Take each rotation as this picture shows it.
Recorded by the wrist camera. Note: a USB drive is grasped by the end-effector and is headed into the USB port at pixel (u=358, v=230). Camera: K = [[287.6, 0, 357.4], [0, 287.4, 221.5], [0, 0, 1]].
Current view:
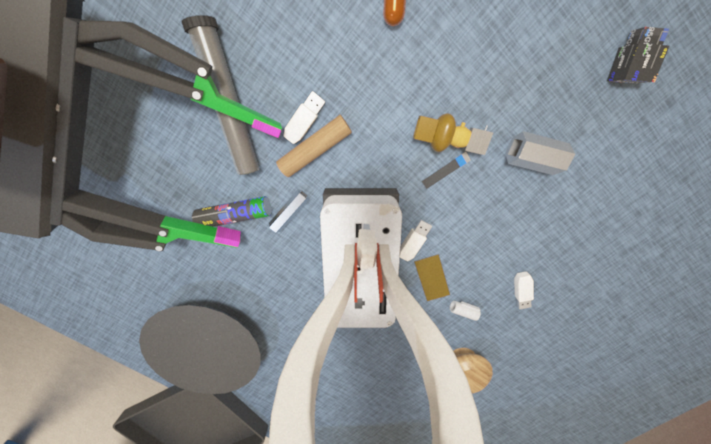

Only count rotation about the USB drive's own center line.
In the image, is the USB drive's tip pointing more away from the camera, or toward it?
Away
